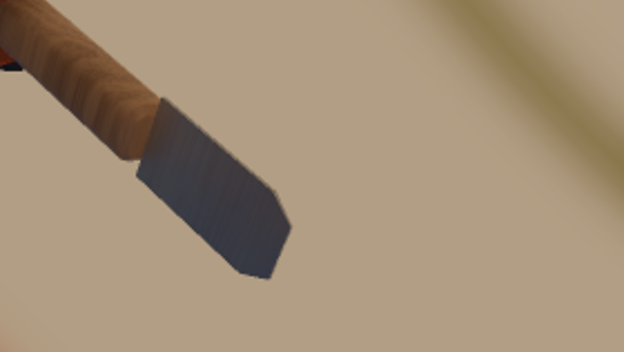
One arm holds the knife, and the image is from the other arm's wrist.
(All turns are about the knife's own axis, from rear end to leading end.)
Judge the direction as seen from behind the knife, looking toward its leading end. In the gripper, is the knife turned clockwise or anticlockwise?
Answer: Anticlockwise
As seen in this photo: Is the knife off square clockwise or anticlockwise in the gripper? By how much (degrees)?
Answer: Clockwise, 20°
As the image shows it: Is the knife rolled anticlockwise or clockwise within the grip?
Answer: Clockwise
